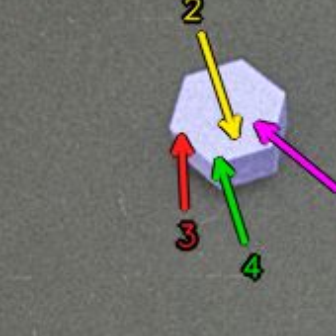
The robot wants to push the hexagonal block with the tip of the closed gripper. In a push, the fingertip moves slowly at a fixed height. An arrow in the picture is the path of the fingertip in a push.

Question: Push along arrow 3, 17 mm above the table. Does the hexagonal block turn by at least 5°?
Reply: Yes.
